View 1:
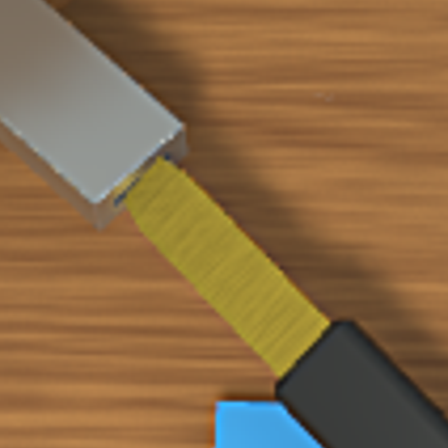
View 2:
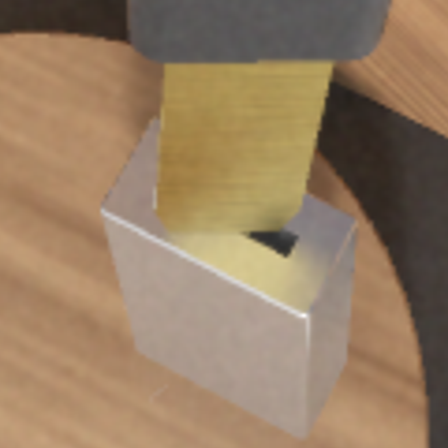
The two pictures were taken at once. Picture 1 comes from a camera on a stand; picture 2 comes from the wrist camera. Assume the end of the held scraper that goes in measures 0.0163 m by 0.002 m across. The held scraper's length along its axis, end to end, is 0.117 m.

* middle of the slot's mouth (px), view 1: (142, 178)
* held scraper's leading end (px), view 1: (142, 178)
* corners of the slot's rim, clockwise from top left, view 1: (113, 200), (169, 151), (170, 157), (114, 206)
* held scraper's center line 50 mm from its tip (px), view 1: (295, 338)
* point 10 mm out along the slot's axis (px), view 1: (173, 207)
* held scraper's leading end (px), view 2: (224, 228)
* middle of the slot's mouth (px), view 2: (228, 213)
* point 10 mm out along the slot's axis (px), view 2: (225, 185)
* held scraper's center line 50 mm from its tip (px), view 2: (251, 41)
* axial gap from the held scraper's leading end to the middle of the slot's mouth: 0.7 mm
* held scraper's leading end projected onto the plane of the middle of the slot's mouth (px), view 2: (224, 230)
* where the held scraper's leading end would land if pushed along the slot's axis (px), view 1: (139, 176)
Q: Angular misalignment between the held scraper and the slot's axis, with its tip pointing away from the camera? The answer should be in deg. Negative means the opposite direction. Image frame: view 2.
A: -2
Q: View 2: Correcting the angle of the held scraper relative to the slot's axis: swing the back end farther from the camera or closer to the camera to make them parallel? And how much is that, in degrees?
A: closer, 2 deg
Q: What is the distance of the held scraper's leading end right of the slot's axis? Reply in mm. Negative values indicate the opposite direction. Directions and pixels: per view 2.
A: -0.7
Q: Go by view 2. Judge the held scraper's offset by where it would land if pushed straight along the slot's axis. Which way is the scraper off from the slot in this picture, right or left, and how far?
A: Left, 0.7 mm
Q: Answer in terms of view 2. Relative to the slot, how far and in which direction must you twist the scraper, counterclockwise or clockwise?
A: Twist it 30° clockwise.
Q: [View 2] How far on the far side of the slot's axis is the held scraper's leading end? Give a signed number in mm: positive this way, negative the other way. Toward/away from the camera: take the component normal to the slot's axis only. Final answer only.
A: -1.9
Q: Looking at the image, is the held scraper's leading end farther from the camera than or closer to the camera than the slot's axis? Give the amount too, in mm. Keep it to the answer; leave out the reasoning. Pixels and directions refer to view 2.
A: closer, 1.9 mm
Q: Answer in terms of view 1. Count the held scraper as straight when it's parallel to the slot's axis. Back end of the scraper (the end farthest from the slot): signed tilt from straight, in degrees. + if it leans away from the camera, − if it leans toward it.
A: 4°
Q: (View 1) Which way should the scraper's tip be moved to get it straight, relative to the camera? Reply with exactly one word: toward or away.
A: away
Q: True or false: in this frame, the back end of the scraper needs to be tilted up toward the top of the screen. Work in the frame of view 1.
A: True
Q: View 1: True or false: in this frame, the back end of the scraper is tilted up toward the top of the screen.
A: False
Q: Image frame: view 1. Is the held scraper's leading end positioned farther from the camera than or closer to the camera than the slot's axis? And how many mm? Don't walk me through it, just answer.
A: closer, 2.0 mm
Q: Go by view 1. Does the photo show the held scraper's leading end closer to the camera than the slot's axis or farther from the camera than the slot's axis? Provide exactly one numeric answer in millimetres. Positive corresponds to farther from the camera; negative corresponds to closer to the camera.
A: -2.0
